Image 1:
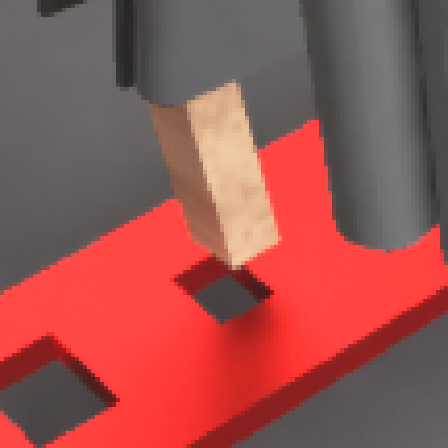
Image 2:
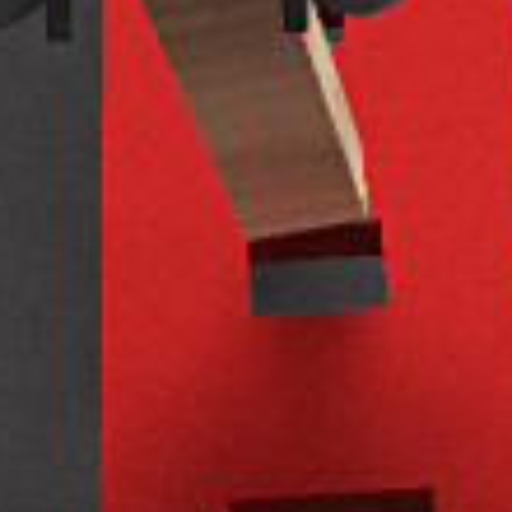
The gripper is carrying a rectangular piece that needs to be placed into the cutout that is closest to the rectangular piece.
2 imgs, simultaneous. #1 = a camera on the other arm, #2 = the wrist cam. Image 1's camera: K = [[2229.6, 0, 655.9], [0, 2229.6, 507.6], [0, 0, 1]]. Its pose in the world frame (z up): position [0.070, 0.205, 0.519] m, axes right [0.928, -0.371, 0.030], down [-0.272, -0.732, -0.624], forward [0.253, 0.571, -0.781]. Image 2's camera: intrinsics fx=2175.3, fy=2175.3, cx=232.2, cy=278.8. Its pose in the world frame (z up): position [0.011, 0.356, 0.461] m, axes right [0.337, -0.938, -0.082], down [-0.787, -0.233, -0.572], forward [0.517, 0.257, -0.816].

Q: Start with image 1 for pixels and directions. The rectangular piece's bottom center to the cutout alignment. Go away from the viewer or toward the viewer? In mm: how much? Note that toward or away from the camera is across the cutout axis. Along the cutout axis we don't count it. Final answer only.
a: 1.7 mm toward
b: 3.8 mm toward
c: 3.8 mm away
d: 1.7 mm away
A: a

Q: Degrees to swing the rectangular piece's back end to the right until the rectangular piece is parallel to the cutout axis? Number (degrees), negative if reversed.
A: 6

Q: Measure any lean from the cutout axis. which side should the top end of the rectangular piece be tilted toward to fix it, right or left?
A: right

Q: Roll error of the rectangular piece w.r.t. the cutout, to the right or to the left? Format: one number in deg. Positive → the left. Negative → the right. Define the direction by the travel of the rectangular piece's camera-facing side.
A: -1

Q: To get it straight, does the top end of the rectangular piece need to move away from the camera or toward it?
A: Toward

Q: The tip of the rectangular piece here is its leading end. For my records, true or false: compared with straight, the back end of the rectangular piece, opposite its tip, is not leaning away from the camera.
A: False

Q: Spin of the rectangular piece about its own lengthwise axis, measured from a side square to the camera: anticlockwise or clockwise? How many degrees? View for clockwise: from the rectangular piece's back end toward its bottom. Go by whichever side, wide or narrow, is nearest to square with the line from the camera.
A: 26° anticlockwise
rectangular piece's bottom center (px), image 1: [234, 239]
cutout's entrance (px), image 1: [222, 285]
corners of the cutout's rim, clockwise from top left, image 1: [169, 278], [224, 247], [276, 293], [221, 326]
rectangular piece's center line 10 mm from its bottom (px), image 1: [213, 168]
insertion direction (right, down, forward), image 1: [-0.03, 0.62, 0.78]
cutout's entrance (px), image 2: [315, 267]
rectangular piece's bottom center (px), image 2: [303, 192]
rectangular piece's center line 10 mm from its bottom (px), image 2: [271, 108]
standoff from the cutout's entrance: 5.5 mm
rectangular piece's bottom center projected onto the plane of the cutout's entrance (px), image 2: [307, 237]
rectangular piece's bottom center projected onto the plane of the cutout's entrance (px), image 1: [240, 272]

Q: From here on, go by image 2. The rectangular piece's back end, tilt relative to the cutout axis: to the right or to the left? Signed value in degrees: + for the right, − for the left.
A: -10
